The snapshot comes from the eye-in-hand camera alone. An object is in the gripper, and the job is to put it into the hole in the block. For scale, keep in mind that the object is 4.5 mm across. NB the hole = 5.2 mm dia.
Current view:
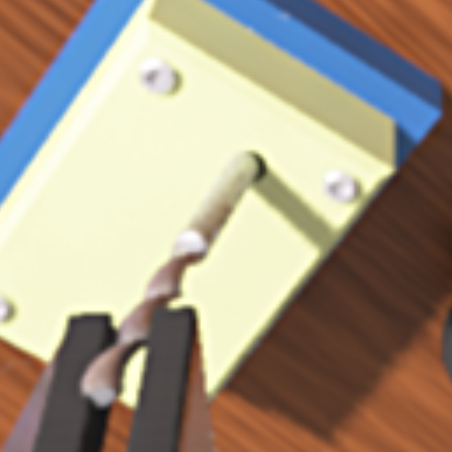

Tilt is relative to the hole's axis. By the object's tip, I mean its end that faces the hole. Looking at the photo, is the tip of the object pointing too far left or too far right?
It's pointing too far right.
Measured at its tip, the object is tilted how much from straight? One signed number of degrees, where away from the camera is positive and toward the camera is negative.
+6°
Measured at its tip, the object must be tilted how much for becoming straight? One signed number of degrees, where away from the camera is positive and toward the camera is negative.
-6°
